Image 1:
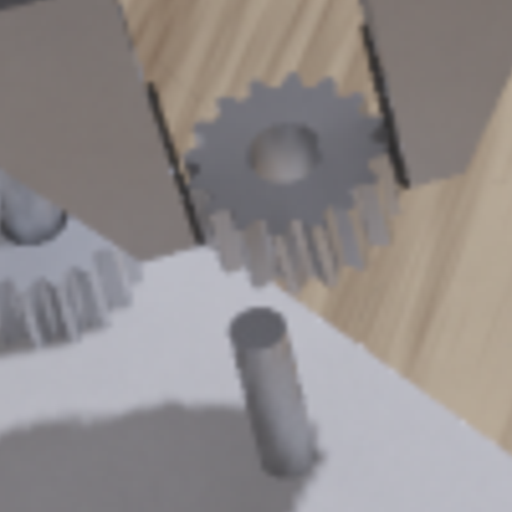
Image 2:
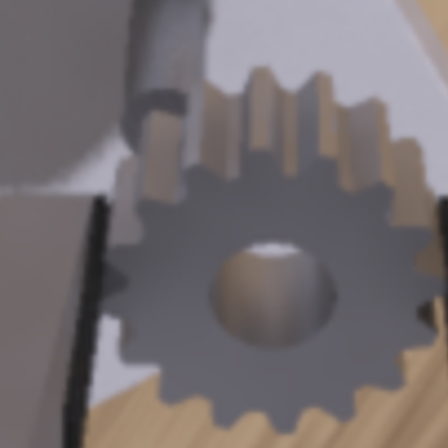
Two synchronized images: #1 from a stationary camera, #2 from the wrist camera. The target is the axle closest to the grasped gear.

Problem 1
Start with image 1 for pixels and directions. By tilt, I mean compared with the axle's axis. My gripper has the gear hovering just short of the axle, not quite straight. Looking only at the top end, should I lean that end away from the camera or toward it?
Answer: Away from the camera.
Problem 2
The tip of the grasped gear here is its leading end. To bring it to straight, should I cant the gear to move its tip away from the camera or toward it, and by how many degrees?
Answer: Tip toward the camera, 5°
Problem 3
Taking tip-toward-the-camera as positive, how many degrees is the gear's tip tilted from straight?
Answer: -5 degrees
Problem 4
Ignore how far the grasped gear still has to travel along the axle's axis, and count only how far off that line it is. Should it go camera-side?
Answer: Yes.
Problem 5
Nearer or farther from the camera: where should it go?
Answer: nearer
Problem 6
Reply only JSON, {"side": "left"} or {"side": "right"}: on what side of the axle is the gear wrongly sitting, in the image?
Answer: {"side": "right"}
